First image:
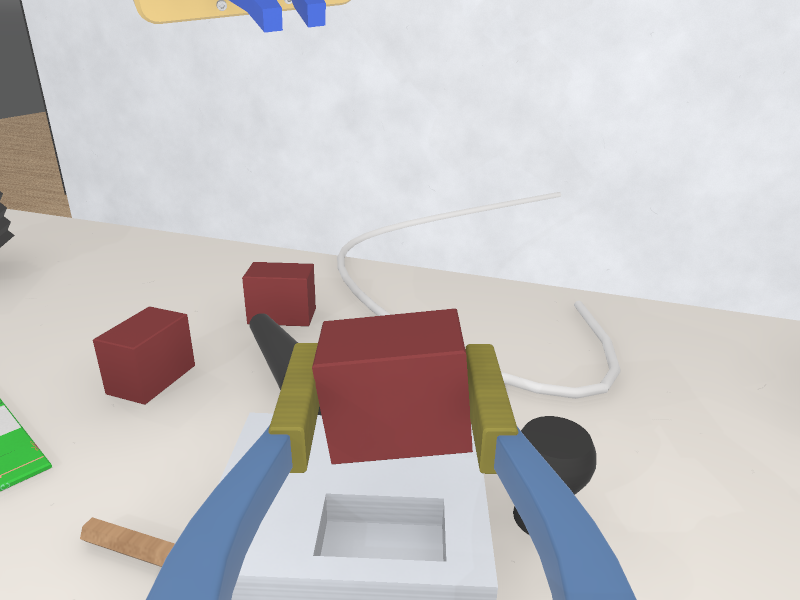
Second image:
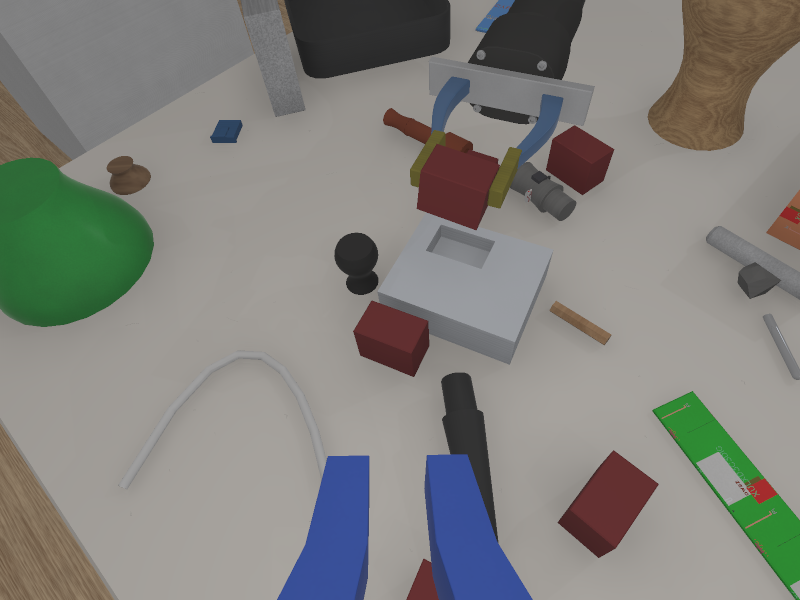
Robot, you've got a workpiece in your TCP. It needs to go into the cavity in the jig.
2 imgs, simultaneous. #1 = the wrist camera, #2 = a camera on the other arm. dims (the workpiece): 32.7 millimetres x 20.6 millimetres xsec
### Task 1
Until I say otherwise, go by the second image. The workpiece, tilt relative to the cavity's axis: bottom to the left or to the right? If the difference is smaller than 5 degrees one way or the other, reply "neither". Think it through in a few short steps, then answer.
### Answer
Bottom at [453, 206]
20 mm back along its center line: [458, 178]
If it were straight, that would be at [453, 177]
The difference has a component of 4.9 px to the right
At about 2.07 px/mm, that's 4.9 / 2.07 = 2.4 mm
Its rear end leans asin(2.4 / 20) = 7° that way, so its bottom points to the left
Answer: Left
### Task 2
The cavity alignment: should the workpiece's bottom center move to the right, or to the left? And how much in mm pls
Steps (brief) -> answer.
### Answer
Bottom at [453, 206], cavity at [460, 245]
Gap along the axis ≈ 30.6 mm
Pushed straight in, it lands at [452, 244]
Its miss has a component of 8.2 px to the left
Scale that way ≈ 1.77 px/mm
Offset = 8.2 / 1.77 = 4.6 mm
Answer: 4.6 mm right
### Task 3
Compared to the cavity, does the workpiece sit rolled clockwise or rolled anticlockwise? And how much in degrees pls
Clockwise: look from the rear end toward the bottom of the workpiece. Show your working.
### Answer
Across its bottom, its midline runs from [424, 196] to [482, 216]
Matched to the cavity, that would run from [425, 195] to [481, 217]
So it's rolled about 2° anticlockwise
Answer: 2 degrees anticlockwise
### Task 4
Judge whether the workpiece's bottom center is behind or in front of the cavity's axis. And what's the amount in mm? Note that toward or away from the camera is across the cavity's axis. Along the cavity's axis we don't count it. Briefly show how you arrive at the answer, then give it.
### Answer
The second image: bottom at [453, 206], cavity at [460, 245]
The first image: bottom at [401, 431], cavity at [382, 525]
Let g be the gap along the axis, d the offset away from the second image's camera, and s the offset to the right in the second image
s ≈ -4.6 mm
In the second image it looks 20.3 mm out along the axis: 0.65 g + 0.76 d + 0.01 s = 20.3
In the first image it looks 21.6 mm out along the axis: 0.69 g - 0.69 d - 0.22 s = 21.6
Solving: g = 30.5 mm, d = 0.7 mm
Answer: 0.7 mm behind
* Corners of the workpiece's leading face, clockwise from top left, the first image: [341, 412], [462, 401], [470, 452], [334, 464]
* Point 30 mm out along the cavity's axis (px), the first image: [382, 435]
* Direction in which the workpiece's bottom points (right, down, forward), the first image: [0.11, 0.90, 0.43]
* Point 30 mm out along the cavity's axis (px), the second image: [462, 208]
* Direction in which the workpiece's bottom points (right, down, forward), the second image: [-0.04, 0.52, 0.85]
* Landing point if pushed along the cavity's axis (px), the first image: [399, 523]
